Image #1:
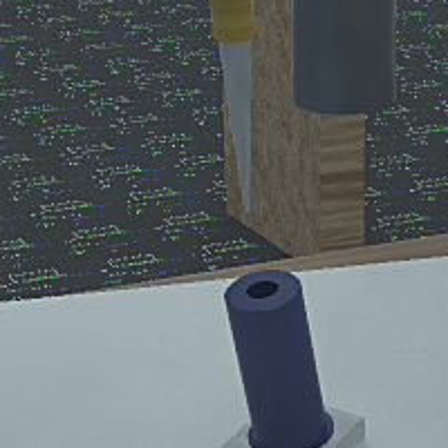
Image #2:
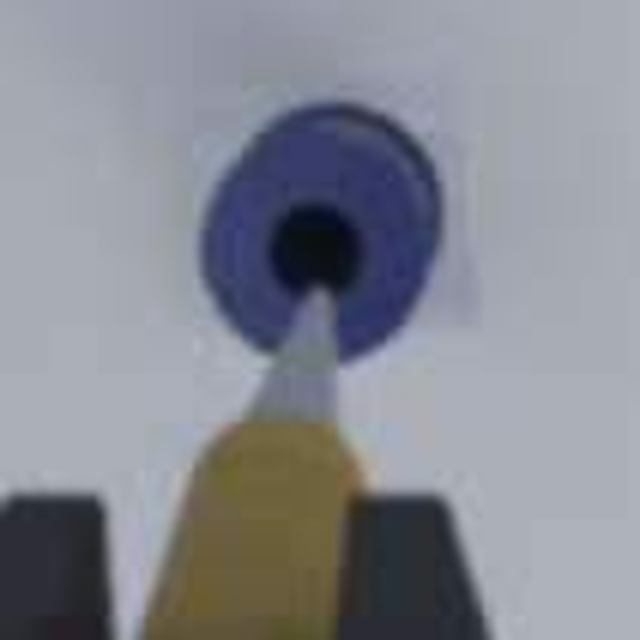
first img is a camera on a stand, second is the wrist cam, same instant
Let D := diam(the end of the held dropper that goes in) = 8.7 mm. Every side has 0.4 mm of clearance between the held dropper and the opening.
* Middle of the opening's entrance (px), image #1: [262, 289]
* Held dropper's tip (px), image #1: [247, 211]
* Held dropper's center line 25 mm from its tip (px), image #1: [240, 126]
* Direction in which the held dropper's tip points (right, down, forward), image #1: [0.04, 0.83, 0.56]
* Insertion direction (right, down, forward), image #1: [0.14, 0.76, 0.63]
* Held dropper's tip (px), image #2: [319, 298]
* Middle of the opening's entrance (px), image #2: [315, 252]
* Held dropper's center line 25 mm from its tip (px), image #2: [302, 381]
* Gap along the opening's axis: 24.7 mm
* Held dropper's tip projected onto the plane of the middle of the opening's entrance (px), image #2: [331, 270]
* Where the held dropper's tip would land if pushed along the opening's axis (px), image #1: [262, 285]

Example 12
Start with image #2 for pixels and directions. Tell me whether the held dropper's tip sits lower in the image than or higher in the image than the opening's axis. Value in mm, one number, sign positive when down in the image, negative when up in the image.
1.7

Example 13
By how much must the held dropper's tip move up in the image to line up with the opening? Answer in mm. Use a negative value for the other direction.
1.7

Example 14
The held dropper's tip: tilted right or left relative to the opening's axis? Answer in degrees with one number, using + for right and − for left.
0.5

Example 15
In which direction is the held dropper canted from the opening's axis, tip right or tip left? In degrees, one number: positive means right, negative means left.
0.5

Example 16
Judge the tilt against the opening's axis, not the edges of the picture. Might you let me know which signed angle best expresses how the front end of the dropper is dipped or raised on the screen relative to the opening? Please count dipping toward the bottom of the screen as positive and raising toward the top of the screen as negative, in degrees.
-7.9°

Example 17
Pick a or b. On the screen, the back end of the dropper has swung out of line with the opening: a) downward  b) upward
a

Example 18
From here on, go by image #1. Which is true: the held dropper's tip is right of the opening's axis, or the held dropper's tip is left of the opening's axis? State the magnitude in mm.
0.3 mm right
